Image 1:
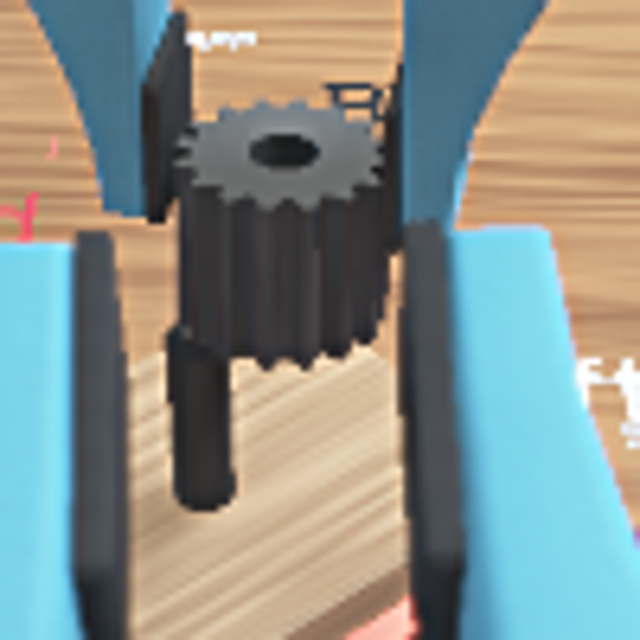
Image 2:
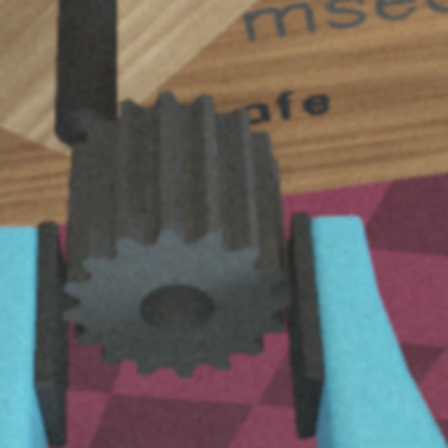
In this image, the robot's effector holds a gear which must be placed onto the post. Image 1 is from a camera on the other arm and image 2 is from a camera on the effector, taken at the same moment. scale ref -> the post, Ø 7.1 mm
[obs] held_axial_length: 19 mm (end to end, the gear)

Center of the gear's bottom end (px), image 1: (281, 310)
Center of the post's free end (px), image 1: (196, 327)
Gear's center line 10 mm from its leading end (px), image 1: (283, 229)
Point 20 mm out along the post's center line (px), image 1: (188, 184)
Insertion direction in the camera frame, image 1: [0.02, 0.73, 0.68]
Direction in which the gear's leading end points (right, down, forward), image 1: [-0.01, 0.83, 0.55]
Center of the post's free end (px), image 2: (86, 142)
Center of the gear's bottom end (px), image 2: (173, 169)
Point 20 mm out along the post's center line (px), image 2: (83, 300)
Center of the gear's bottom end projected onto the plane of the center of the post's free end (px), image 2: (172, 139)
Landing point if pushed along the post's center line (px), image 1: (282, 339)
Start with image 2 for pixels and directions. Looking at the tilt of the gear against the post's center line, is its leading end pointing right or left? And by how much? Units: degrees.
Right, 0.8°
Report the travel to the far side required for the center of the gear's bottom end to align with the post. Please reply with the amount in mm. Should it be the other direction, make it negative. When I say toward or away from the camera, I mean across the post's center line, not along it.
0.4
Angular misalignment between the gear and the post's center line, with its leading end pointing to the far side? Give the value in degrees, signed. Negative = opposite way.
9.3
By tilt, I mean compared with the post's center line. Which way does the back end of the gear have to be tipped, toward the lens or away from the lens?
Away from the lens
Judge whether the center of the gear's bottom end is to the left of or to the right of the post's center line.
Right
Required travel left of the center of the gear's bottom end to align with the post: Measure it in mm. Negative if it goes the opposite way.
9.4
